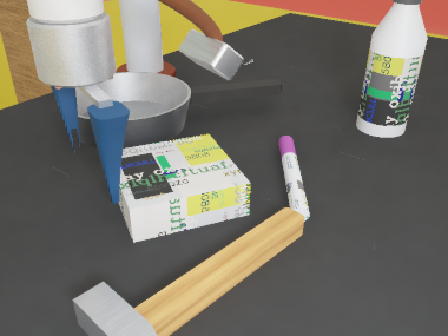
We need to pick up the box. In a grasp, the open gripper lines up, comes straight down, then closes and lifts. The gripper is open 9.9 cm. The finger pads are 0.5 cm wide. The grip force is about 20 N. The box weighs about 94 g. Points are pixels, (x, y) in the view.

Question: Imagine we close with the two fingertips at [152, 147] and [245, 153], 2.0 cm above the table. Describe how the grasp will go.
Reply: It slips out as the fingers close.
